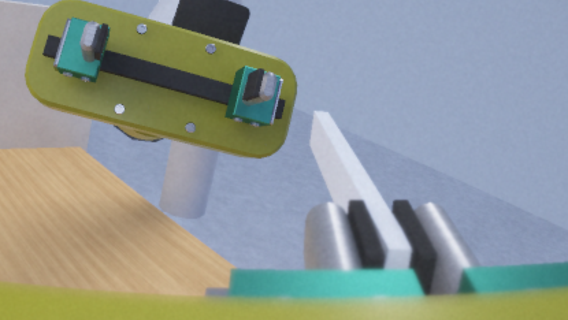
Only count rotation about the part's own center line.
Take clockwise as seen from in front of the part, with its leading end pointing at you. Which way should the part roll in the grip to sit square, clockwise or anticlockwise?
Clockwise
